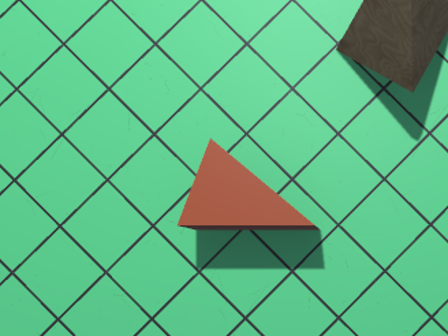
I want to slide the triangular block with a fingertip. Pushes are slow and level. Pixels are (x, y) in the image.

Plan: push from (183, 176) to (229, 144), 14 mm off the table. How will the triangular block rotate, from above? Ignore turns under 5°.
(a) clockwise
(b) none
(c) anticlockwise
a
